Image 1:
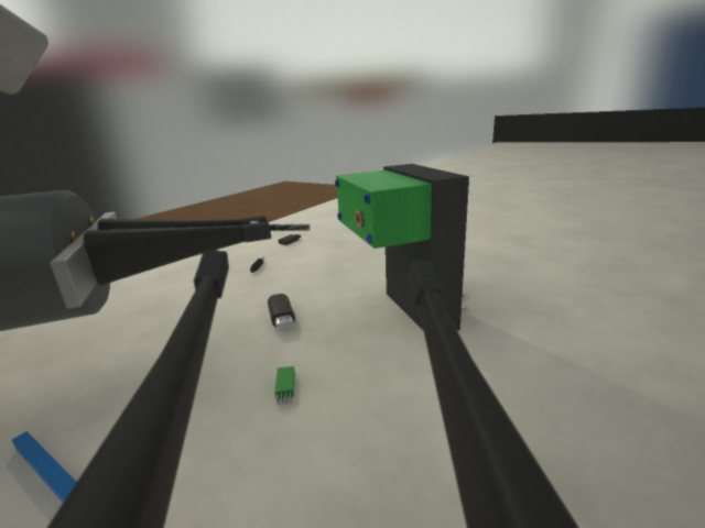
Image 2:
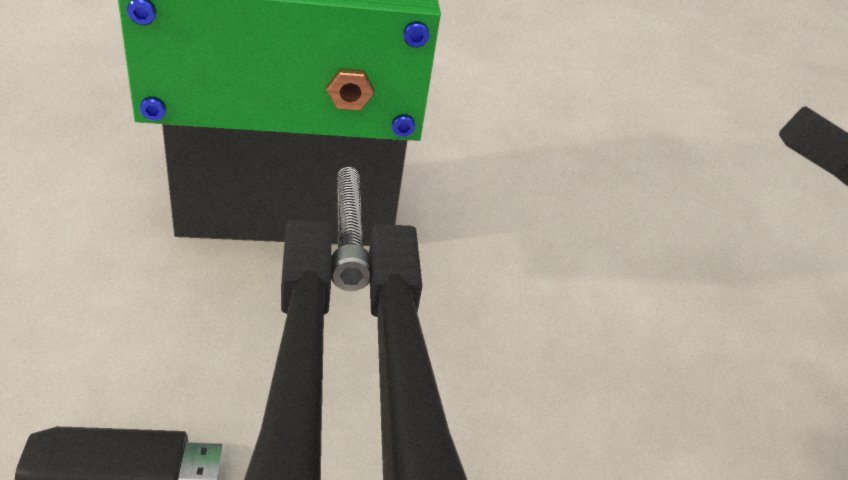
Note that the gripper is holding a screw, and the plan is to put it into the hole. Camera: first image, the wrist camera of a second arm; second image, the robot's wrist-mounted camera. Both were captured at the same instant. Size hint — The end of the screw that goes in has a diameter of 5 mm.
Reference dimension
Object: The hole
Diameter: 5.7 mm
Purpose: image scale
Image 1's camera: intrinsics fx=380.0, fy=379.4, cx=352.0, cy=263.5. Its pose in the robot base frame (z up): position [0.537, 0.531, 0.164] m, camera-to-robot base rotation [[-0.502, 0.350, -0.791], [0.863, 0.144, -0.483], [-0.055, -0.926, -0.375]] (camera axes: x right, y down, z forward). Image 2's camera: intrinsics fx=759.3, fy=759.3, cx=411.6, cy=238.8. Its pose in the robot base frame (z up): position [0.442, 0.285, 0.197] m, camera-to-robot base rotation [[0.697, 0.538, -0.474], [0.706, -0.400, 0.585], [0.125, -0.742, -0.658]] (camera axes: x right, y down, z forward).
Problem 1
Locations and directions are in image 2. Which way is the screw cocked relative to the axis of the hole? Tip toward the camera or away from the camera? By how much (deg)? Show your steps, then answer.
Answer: If it were straight, the screw would be seen about 37° from end-on
It's seen about 29° from end-on
Its rear end leans 37 - 29 = 8° toward the camera, so its tip points away from the camera
Answer: away, 8 degrees
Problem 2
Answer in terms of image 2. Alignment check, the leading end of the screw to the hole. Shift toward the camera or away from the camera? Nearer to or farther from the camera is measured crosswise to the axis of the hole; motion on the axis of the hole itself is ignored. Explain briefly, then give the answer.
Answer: Image 2: tip at (348, 175), hole at (350, 92)
Image 1: tip at (309, 227), hole at (358, 219)
Let g be the gap along the axis, d the offset away from image 2's camera, and s the offset to the right in image 2
s ≈ -0.8 mm
In image 2 it looks 18.4 mm out along the axis: 0.52 g + 0.86 d = 18.4
In image 1 it looks 32.8 mm out along the axis: 0.95 g + 0.06 d - 0.31 s = 32.8
Solving: g = 34.2 mm, d = 0.7 mm
Answer: toward
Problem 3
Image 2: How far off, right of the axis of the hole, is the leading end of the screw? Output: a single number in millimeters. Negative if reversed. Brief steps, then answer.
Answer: Tip at (348, 175), hole at (350, 92)
Gap along the axis ≈ 34.2 mm
Pushed straight in, it lands at (347, 95)
Its miss has a component of 2.9 px left
Scale that way ≈ 3.87 px/mm
Offset = 2.9 / 3.87 = 0.7 mm
Answer: -0.7
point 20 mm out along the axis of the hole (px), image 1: (330, 223)
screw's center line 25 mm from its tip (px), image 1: (271, 227)
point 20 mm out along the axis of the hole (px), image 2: (351, 136)
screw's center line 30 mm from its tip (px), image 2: (350, 251)
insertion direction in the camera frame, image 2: [-0.07, -0.67, 0.74]
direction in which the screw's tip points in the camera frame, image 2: [-0.08, -0.56, 0.83]
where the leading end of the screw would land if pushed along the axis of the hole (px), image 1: (357, 220)
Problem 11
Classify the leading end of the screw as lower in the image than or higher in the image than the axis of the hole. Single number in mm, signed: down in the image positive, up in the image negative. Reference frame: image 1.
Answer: 0.7
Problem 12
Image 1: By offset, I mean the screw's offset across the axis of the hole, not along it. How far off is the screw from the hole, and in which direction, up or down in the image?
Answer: 0.7 mm down
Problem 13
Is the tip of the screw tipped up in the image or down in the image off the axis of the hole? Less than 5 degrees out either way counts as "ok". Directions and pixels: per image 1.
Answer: down
